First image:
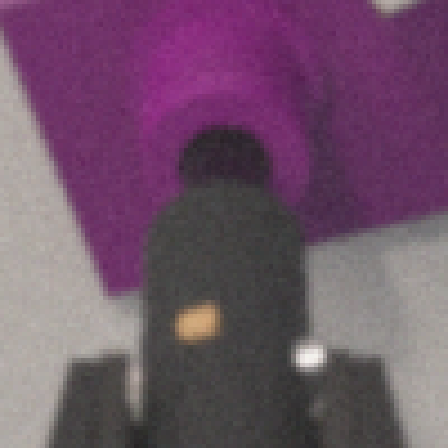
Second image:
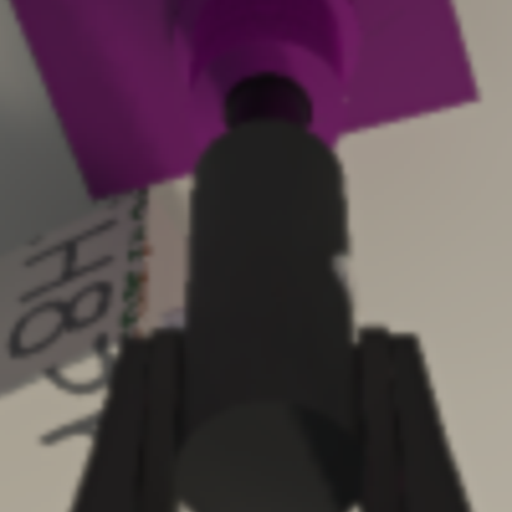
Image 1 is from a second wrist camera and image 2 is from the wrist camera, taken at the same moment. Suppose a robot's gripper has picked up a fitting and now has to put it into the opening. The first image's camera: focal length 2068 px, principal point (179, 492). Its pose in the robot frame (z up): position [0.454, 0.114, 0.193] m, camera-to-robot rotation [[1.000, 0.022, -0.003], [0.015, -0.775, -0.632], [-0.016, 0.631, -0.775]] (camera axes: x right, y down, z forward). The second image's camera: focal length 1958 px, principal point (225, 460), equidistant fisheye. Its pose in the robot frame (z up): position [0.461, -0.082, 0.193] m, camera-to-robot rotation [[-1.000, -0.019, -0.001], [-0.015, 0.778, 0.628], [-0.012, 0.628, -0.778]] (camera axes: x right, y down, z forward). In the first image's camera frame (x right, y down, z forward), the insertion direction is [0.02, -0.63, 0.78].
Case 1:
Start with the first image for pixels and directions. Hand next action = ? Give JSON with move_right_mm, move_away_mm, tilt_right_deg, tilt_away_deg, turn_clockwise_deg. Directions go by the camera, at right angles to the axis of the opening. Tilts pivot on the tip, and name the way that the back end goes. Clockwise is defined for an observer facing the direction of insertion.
{"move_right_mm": 0.0, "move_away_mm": -0.1, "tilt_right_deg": 0, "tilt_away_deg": 0, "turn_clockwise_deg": 0}
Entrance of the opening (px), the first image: (224, 167)
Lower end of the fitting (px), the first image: (224, 168)
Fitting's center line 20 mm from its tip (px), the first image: (225, 284)
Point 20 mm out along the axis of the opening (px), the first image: (224, 282)
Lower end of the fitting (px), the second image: (267, 112)
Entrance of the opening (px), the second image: (267, 112)
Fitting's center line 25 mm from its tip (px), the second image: (268, 246)
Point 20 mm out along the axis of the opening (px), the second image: (269, 216)
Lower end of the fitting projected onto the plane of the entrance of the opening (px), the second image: (267, 111)
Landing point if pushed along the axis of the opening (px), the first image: (224, 167)
